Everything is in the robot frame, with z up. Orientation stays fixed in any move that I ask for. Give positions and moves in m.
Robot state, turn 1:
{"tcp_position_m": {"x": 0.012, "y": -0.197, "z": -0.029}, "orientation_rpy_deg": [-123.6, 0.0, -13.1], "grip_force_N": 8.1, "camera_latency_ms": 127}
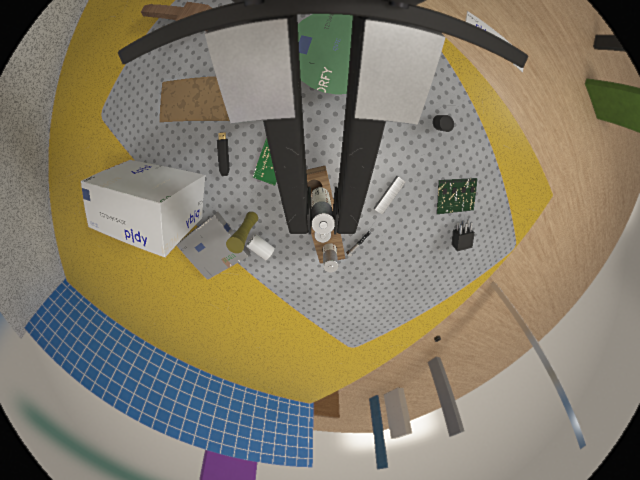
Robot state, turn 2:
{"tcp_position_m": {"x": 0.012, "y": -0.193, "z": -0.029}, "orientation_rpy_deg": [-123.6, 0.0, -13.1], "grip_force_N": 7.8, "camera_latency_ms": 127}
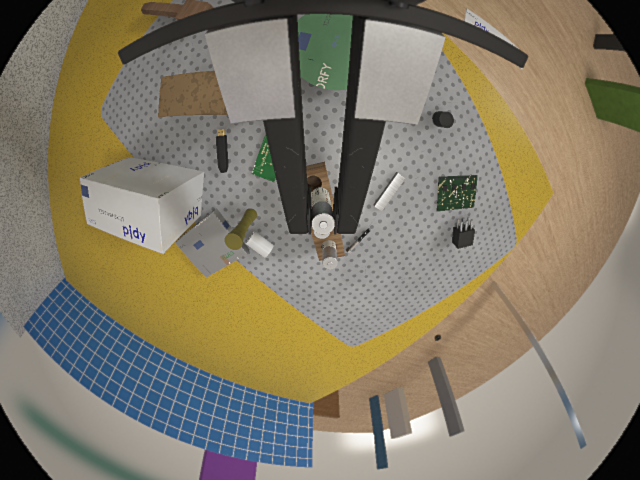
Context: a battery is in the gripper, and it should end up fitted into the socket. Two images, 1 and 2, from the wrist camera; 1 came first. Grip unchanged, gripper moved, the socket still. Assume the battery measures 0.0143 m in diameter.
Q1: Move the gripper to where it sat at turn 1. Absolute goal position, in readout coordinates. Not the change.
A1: {"x": 0.012, "y": -0.197, "z": -0.029}

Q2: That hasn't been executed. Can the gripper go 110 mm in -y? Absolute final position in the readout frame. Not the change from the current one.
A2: {"x": 0.012, "y": -0.303, "z": -0.029}
